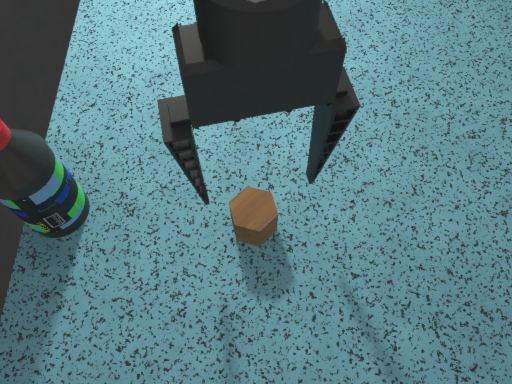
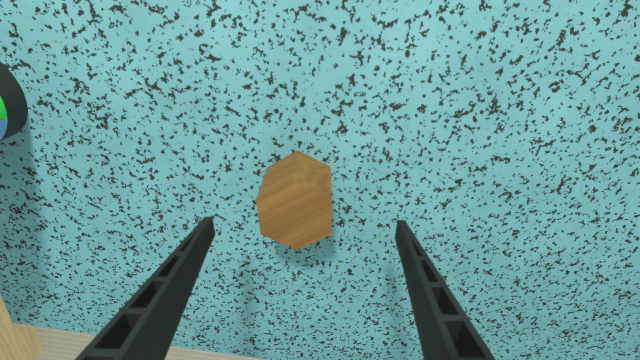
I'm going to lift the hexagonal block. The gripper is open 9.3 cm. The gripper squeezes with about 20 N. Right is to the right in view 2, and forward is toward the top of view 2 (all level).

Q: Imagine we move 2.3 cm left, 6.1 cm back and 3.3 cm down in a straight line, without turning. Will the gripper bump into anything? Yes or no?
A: No
